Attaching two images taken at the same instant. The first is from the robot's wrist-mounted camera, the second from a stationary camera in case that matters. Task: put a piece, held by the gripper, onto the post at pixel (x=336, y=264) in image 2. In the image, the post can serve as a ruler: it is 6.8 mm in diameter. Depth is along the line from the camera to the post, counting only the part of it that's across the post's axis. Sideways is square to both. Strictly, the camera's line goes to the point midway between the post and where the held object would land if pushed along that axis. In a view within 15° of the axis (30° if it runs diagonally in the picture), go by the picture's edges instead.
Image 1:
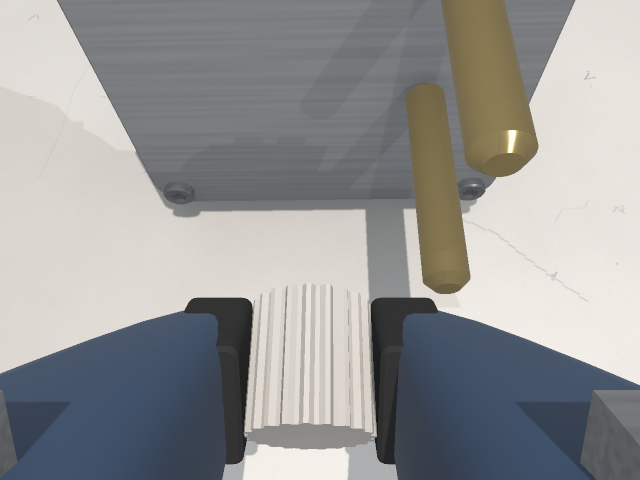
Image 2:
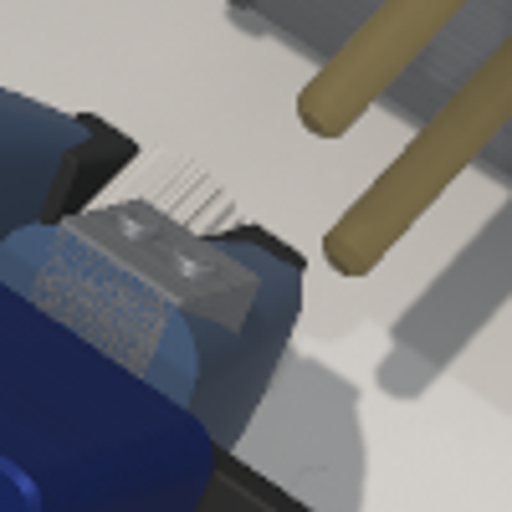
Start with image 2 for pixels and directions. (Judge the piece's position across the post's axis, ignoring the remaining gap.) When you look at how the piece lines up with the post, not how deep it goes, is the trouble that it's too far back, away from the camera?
Yes

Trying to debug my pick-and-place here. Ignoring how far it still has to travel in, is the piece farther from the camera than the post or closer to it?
Farther

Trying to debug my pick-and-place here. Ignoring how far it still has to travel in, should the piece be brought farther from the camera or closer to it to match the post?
Closer

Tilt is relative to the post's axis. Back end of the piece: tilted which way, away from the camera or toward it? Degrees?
Toward the camera, 2°

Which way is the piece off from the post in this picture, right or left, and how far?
Left, 17 mm

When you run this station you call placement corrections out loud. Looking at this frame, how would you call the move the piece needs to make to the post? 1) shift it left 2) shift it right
2
